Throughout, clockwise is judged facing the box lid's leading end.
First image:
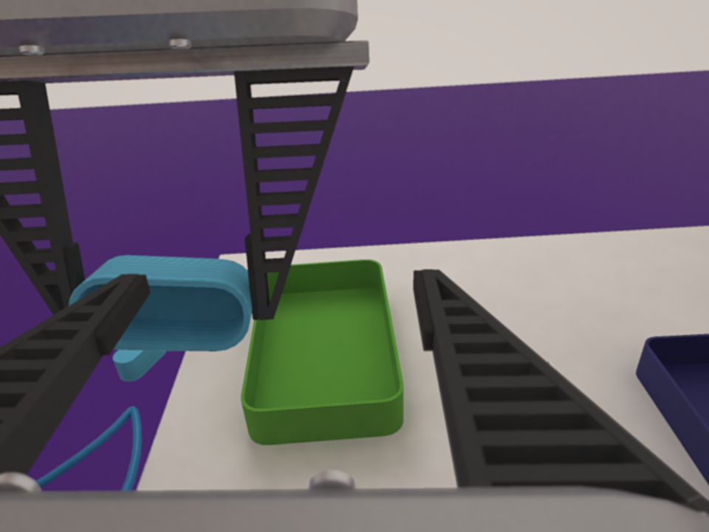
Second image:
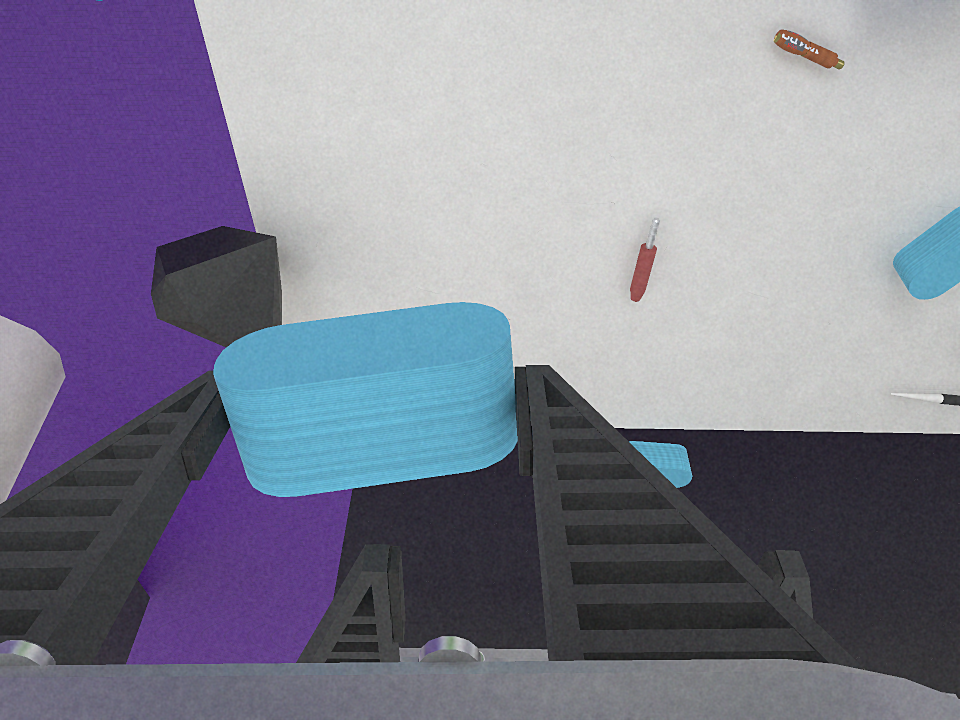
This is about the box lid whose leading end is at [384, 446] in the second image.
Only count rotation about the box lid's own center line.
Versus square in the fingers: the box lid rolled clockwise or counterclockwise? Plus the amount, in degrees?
Clockwise, 7 degrees
